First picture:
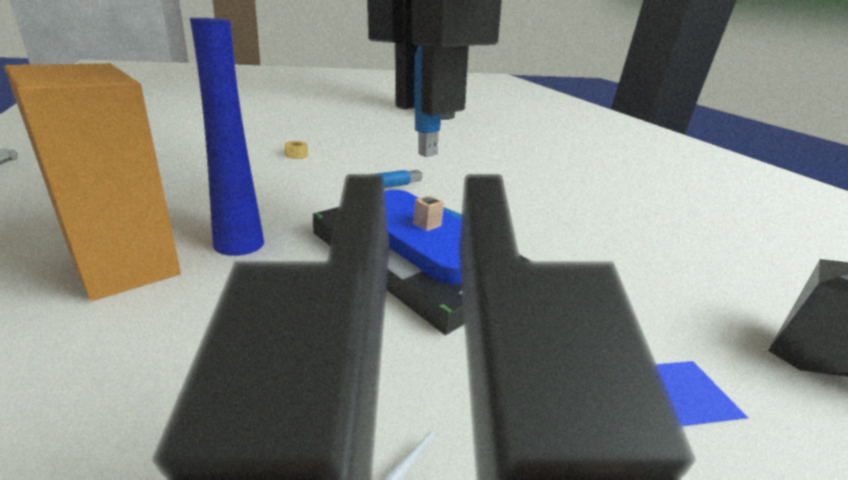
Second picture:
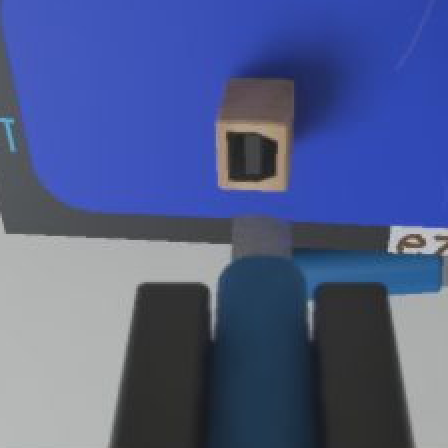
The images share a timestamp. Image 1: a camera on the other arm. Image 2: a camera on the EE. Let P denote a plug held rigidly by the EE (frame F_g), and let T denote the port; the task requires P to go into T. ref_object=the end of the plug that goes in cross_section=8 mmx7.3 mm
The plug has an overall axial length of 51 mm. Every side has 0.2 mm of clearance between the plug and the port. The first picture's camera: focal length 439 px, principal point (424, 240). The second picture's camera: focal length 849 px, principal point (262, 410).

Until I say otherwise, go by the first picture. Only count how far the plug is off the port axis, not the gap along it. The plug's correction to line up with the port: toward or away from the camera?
Toward

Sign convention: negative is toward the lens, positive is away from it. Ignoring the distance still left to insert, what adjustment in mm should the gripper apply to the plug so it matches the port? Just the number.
-1.2

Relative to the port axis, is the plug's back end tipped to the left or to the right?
Left

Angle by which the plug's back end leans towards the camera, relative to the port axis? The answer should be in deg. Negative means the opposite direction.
-2
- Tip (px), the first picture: (426, 154)
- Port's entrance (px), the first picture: (429, 200)
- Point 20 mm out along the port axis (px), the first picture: (433, 163)
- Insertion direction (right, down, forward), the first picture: [-0.09, 0.87, 0.49]
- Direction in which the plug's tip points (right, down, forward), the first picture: [-0.02, 0.89, 0.45]
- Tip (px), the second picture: (262, 241)
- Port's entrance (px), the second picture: (252, 157)
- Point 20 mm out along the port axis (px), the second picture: (238, 233)
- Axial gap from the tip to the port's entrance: 24.1 mm
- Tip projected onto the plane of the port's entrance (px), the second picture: (275, 147)
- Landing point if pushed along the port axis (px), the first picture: (422, 198)
